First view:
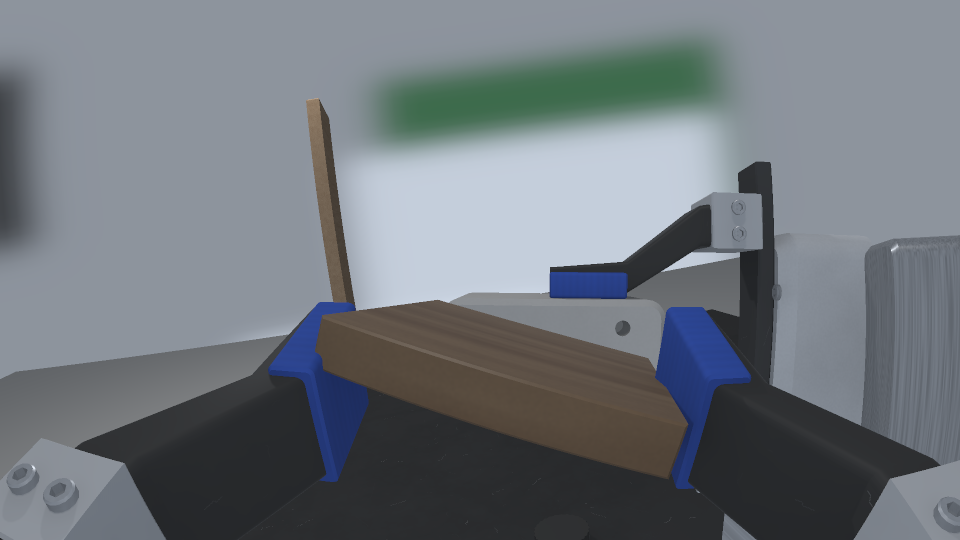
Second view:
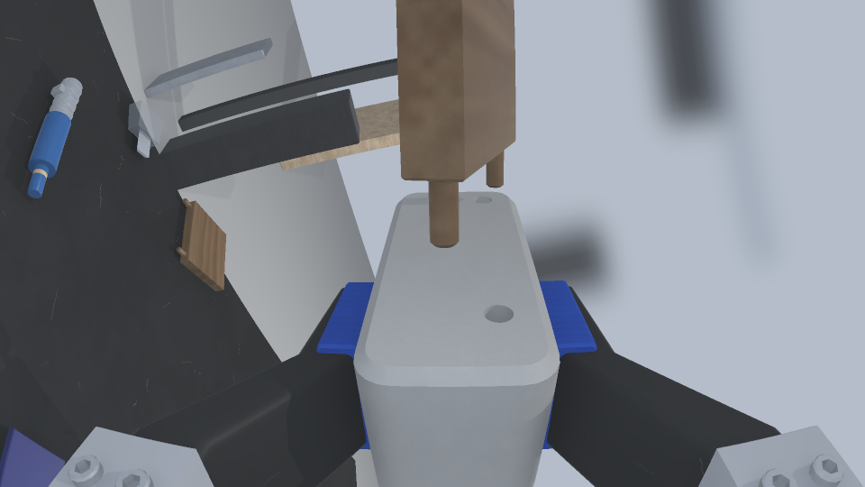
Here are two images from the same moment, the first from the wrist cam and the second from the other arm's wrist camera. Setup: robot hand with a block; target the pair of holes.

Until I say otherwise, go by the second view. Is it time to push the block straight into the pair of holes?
No. Swing the block's back end 9.6° closer to the camera, pivoting on its leading end. Turn it 14.0° counterclockwise, as seen from its back end. Shift the block 2.6 mm right and 1.3 mm closer to the camera. Then guide it straight in.

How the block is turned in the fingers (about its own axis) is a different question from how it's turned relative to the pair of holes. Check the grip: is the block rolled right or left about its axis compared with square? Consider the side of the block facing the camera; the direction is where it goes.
Left

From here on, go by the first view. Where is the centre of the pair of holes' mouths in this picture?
(545, 328)

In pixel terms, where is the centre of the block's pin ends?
(541, 340)

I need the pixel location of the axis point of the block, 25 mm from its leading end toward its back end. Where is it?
(529, 353)

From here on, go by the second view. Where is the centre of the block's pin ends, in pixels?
(475, 208)

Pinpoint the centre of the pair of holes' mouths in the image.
(488, 243)

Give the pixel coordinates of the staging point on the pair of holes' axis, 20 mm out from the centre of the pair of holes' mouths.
(490, 143)

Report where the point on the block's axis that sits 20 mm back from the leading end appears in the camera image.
(475, 102)

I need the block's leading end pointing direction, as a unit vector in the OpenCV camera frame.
[0.02, 0.95, 0.31]

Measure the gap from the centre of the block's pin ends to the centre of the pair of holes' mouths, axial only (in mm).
6.9

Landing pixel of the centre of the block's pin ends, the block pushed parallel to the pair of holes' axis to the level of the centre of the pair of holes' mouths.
(475, 240)

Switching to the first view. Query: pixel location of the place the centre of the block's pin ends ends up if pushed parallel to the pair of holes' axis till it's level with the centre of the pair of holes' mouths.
(539, 336)

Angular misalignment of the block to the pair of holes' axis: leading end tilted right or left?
Right
